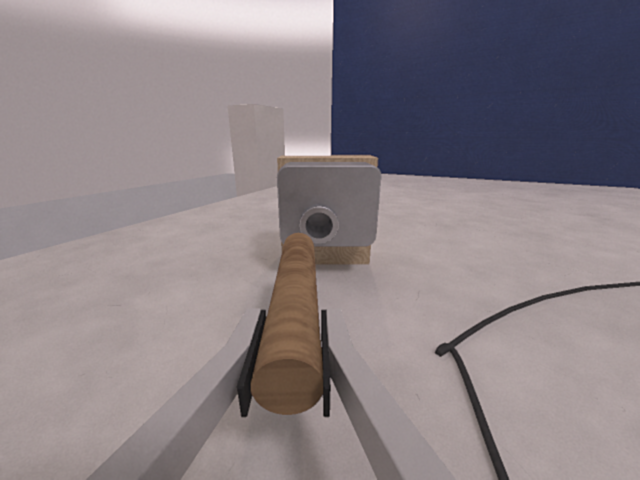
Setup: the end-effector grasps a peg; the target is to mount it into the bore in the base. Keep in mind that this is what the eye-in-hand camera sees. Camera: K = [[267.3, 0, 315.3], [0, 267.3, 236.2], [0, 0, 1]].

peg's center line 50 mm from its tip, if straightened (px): [292, 290]
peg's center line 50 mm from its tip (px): [295, 287]
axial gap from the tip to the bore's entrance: 26 mm
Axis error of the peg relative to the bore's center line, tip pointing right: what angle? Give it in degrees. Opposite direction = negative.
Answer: -1.4
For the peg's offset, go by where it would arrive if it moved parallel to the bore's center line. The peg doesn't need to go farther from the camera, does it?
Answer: No, it doesn't.
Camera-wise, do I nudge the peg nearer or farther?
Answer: nearer
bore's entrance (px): [319, 225]
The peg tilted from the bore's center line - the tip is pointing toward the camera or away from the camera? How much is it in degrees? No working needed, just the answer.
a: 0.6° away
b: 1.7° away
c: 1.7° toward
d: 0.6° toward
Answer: b
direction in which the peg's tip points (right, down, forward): [-0.03, -0.32, 0.95]
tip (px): [298, 247]
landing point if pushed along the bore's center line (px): [300, 233]
